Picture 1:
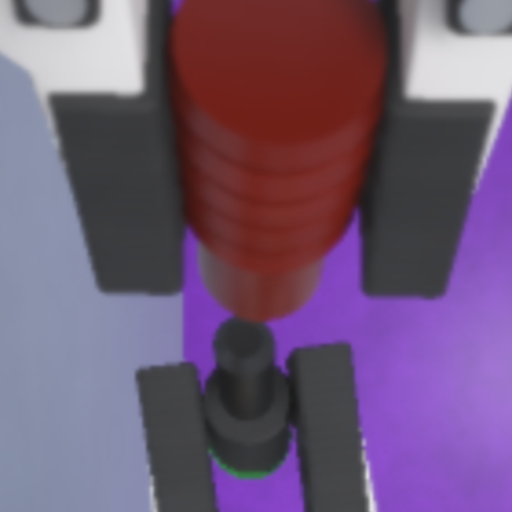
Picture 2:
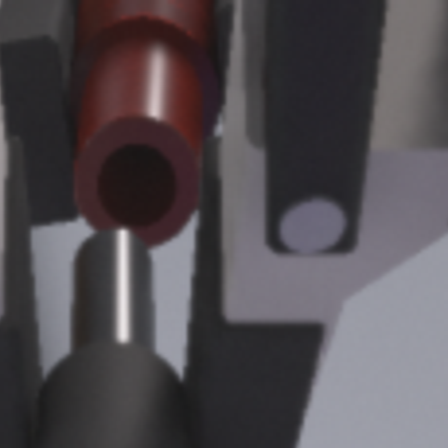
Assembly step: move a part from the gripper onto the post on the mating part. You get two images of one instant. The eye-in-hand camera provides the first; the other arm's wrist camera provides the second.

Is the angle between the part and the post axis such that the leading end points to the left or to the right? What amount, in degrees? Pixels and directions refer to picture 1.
left, 3 deg
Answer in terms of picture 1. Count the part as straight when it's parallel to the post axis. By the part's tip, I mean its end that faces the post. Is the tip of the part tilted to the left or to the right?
The tip is tilted to the left.
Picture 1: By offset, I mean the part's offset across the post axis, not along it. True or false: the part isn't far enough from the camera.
False
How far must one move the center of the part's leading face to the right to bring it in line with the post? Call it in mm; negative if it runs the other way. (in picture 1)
-2.8
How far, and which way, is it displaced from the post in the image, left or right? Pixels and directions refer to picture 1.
2.8 mm right
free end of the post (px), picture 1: (243, 339)
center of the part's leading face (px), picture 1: (260, 261)
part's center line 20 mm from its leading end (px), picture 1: (268, 181)
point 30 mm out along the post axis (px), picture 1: (237, 246)
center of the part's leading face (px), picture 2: (137, 187)
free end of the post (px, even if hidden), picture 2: (112, 261)
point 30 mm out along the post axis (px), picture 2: (112, 126)
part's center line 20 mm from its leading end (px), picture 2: (142, 105)
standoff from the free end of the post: 20.2 mm
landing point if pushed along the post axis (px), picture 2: (138, 280)
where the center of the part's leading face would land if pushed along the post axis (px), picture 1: (262, 322)
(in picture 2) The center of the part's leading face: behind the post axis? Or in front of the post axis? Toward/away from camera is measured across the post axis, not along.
behind
